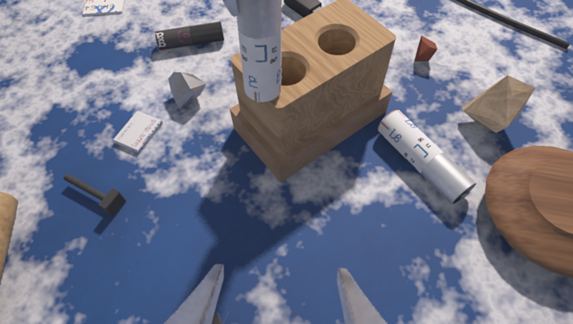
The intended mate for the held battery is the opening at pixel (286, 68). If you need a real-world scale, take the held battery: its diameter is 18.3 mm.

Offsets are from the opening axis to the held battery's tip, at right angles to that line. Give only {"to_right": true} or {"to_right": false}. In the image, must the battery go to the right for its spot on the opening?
{"to_right": true}
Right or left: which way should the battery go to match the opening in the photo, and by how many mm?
Right, 13 mm
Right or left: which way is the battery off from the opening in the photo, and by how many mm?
Left, 13 mm
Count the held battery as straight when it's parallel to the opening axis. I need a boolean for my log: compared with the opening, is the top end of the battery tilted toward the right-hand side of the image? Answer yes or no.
yes
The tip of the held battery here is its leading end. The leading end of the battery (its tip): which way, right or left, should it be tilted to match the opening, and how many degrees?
Right, 2°
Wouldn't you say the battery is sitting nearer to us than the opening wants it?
Yes
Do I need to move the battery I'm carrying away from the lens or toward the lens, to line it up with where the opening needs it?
I need to move it away from the lens.
